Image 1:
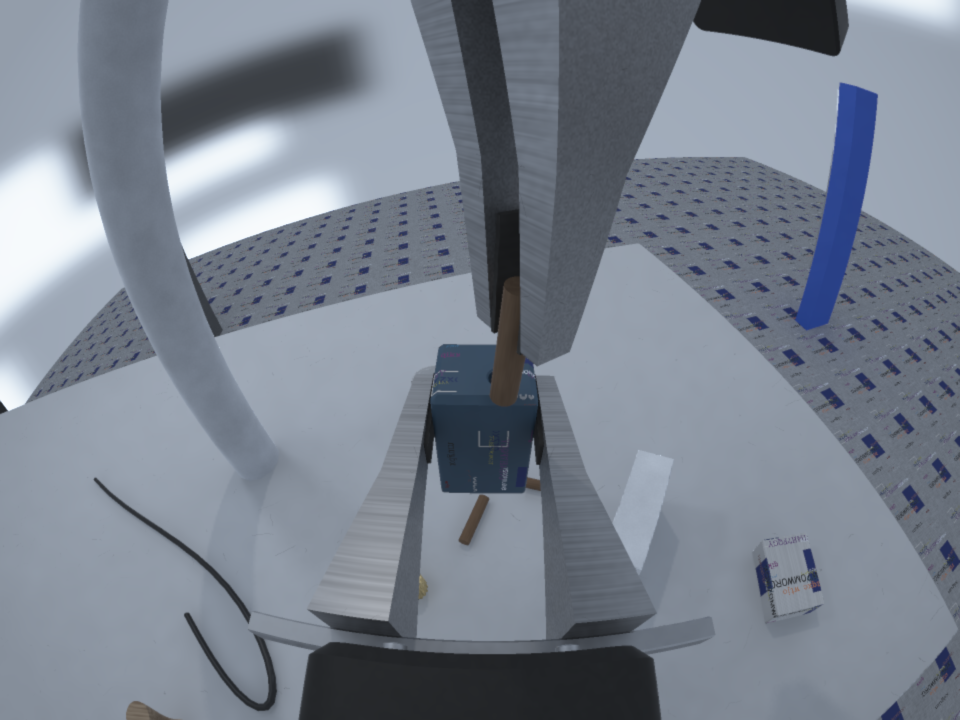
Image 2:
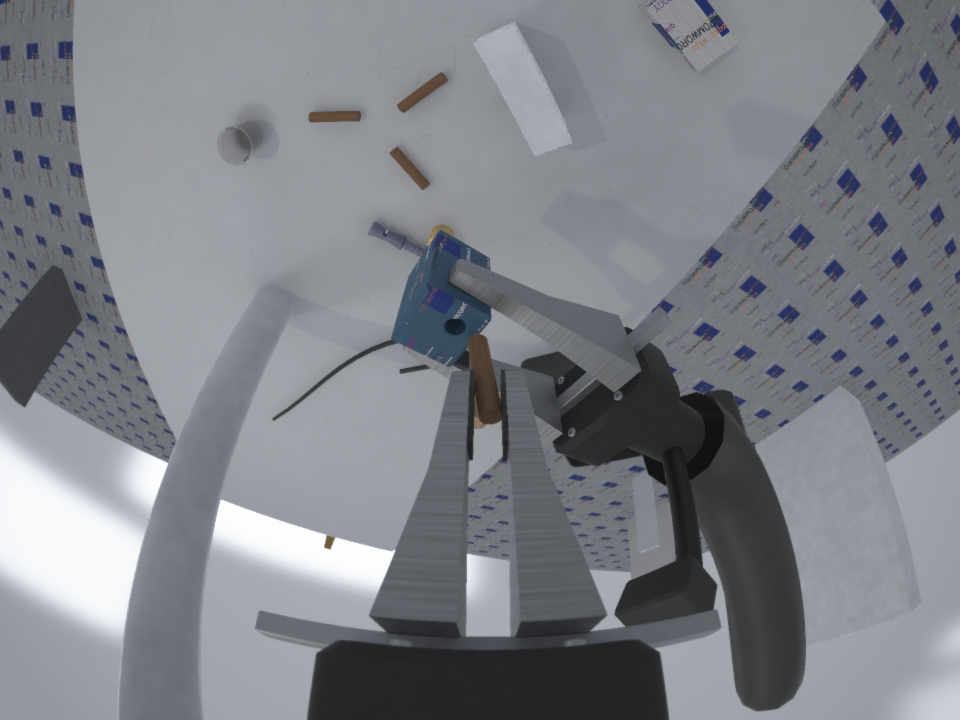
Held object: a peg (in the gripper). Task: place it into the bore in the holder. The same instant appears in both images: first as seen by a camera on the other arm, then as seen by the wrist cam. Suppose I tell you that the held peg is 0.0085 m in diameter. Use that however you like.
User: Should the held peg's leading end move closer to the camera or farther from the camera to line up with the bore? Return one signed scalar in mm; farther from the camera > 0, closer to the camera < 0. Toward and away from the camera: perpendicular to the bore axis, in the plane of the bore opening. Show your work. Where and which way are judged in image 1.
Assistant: Image 1: tip at [503, 395], bore at [501, 376]
Image 2: tip at [477, 342], bore at [455, 327]
Let g be the gap along the axis, d the offset away from image 1's camera, and s the offset to the right in image 1
s ≈ 0.8 mm
In image 1 it looks -5.7 mm out along the axis: 0.75 g + 0.66 d = -5.7
In image 2 it looks 5.1 mm out along the axis: 0.62 g - 0.4 d - 0.67 s = 5.1
Solving: g = 2.0 mm, d = -10.9 mm
Final answer: +10.9
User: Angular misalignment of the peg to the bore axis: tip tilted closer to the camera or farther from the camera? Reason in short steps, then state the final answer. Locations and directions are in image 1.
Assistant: If it were straight, the peg would be seen about 46° from end-on
It's seen about 40° from end-on
Its tail end leans 46 - 40 = 6° closer to the camera, so its tip points farther from the camera
Final answer: farther
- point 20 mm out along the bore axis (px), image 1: [504, 326]
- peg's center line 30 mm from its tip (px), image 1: [516, 320]
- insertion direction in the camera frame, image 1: [0.00, 0.78, 0.62]
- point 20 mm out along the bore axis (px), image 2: [452, 360]
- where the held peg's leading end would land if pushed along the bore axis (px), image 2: [477, 339]
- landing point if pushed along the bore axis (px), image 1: [503, 400]
